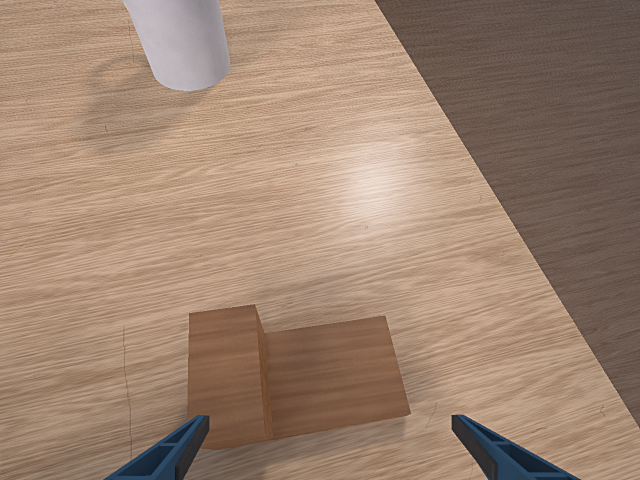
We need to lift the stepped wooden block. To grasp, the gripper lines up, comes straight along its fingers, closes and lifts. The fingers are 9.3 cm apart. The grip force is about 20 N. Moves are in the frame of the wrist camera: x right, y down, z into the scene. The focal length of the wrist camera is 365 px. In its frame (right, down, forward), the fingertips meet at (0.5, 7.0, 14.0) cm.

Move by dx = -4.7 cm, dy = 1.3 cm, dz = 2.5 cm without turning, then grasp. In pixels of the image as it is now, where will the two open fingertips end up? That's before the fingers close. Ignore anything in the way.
(121, 423) and (328, 423)

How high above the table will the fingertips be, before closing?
5.7 cm

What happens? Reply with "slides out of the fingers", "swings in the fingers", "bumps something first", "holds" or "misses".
holds

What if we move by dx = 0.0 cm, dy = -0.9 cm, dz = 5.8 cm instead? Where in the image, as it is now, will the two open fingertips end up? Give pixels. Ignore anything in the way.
(242, 352) and (412, 353)

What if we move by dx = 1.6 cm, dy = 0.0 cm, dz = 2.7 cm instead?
(262, 393) and (464, 393)
